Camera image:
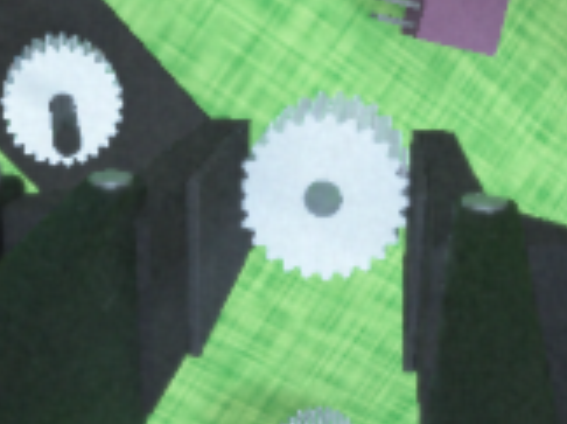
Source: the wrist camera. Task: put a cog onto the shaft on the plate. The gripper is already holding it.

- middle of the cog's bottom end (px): (333, 164)
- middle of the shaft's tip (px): (67, 142)
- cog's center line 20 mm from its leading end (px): (323, 196)
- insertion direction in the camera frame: [-0.36, -0.20, 0.91]
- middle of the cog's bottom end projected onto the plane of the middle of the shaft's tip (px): (307, 143)
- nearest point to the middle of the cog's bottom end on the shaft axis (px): (71, 165)

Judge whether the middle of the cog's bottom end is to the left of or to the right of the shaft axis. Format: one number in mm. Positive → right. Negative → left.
44.6

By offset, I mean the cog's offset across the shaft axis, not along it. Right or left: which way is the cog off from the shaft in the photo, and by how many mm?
Right, 44.6 mm

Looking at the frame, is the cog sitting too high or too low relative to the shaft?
Too low
